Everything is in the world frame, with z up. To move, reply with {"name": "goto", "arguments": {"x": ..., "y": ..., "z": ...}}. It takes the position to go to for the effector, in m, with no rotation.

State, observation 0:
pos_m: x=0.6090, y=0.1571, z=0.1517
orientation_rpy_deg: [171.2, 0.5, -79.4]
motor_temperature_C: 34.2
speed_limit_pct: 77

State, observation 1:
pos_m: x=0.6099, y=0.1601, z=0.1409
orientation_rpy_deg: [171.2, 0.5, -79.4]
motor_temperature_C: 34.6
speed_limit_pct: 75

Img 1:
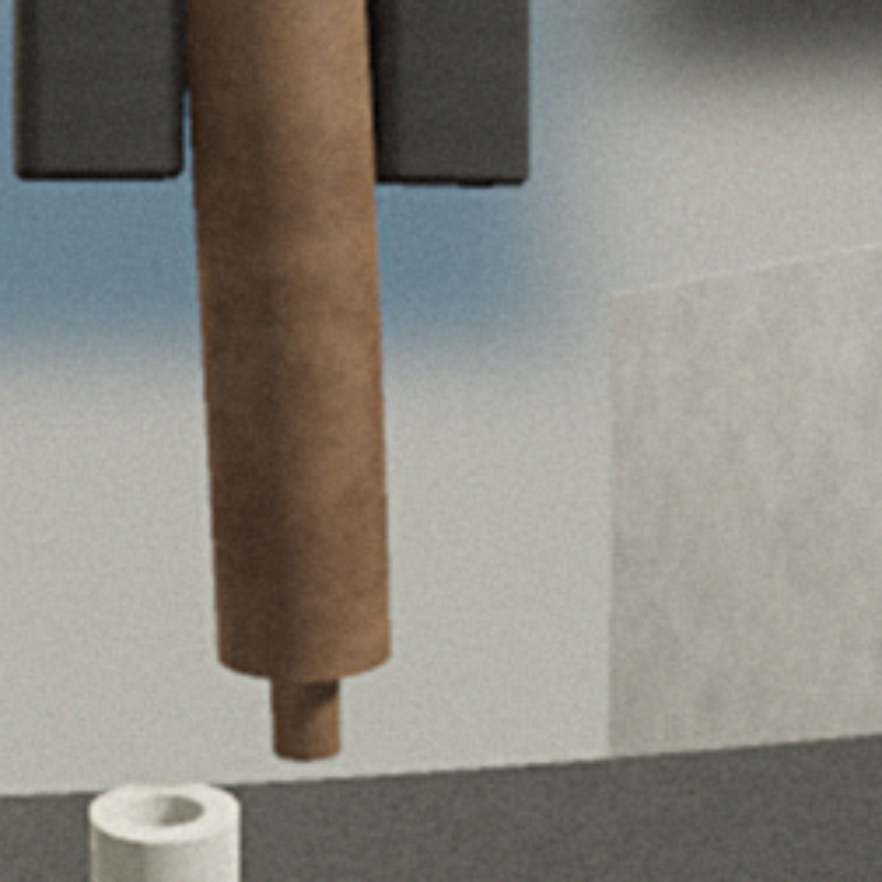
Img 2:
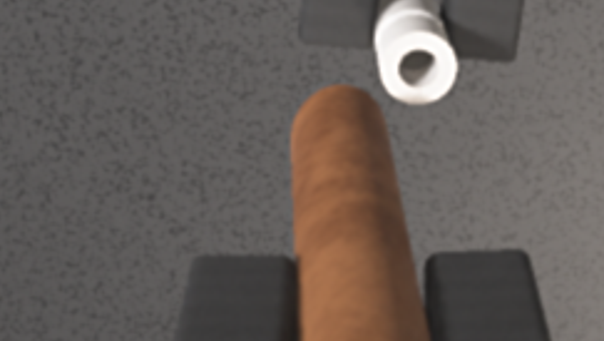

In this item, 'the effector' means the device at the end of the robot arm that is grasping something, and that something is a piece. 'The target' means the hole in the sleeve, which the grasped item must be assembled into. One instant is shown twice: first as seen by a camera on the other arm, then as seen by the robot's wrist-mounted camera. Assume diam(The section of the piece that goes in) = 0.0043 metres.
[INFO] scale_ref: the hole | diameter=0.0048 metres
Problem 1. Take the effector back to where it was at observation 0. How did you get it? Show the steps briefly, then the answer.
Now at x=0.6099, y=0.1601, z=0.1409
Move by x=-0.0009, y=-0.0030, z=0.0108
x: 0.6099 - 0.0009 = 0.6090
y: 0.1601 - 0.0030 = 0.1571
z: 0.1409 + 0.0108 = 0.1517
Answer: {"name": "goto", "arguments": {"x": 0.6090, "y": 0.1571, "z": 0.1517}}
